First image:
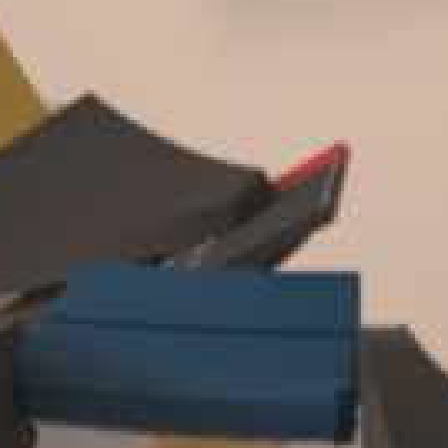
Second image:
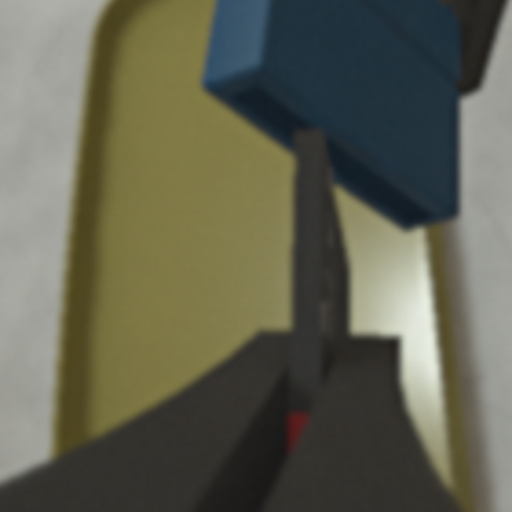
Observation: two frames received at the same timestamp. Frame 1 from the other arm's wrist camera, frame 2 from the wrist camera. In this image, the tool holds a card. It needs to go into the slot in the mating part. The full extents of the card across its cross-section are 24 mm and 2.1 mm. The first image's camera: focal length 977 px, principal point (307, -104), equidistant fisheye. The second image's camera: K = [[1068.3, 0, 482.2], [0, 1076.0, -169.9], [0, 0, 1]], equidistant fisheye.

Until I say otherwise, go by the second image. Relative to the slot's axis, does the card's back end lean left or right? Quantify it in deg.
Right, 3°

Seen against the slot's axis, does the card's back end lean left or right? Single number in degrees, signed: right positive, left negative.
+3

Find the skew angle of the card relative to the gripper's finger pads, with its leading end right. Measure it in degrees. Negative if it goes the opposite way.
-4

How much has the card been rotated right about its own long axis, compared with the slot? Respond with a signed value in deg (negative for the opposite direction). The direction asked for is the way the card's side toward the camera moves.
+32

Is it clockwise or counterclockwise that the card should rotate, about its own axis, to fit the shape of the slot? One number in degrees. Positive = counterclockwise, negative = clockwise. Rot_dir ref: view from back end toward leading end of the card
+32

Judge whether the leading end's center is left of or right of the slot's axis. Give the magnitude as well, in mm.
Left, 1.0 mm

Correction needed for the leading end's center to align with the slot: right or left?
Right

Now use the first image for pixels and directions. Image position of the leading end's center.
(231, 268)

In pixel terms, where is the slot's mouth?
(220, 295)

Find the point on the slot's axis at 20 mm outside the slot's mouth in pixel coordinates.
(245, 229)

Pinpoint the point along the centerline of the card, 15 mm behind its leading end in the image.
(252, 226)

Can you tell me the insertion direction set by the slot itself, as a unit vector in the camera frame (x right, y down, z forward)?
[-0.06, 0.01, -1.00]

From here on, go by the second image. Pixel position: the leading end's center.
(325, 203)

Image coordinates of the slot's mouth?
(340, 162)

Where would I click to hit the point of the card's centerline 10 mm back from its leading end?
(325, 314)

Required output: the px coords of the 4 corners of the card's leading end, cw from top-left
(294, 128), (323, 128), (350, 262), (327, 263)

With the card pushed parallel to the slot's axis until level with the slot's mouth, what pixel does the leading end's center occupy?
(327, 171)

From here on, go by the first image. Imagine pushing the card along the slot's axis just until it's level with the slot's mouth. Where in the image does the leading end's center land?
(226, 279)
